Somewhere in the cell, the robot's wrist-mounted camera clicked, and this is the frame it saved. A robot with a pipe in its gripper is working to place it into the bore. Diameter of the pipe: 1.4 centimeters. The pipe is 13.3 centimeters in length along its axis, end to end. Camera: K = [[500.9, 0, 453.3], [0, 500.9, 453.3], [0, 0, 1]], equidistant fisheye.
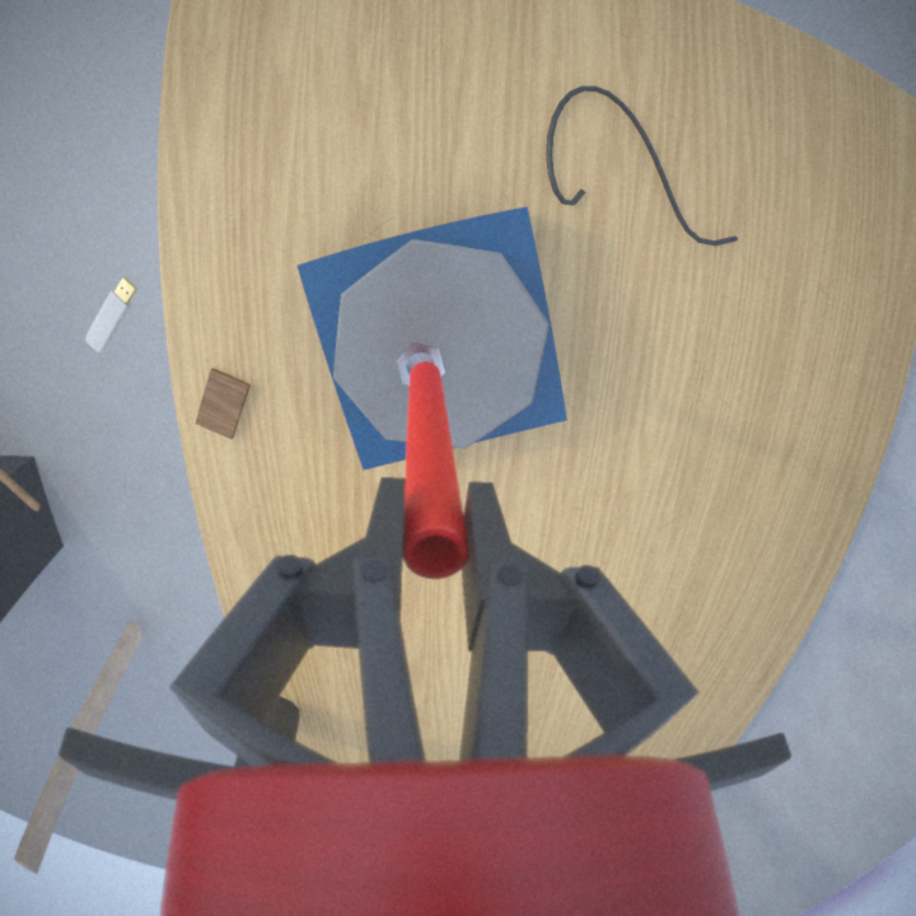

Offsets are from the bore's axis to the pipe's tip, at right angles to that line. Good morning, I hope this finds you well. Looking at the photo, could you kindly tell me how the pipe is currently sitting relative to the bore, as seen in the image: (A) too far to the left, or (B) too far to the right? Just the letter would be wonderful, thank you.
B
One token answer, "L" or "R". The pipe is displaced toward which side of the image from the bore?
R
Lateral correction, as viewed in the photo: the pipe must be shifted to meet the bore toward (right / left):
Left
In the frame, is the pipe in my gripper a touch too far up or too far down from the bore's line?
up
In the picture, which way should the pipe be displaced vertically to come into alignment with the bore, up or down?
Down
